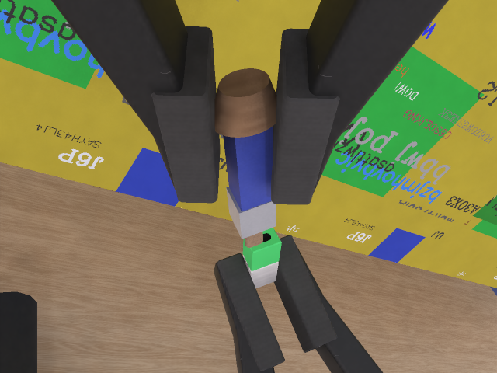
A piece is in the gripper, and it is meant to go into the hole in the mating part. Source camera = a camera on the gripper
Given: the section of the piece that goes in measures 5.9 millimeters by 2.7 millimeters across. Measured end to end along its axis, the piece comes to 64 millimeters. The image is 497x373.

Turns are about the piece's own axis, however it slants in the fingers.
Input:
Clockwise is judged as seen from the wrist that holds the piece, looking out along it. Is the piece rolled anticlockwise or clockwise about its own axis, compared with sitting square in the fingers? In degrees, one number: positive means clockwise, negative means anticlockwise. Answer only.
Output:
-24

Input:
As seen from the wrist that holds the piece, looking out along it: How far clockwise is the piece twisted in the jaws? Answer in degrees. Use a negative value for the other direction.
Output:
-24
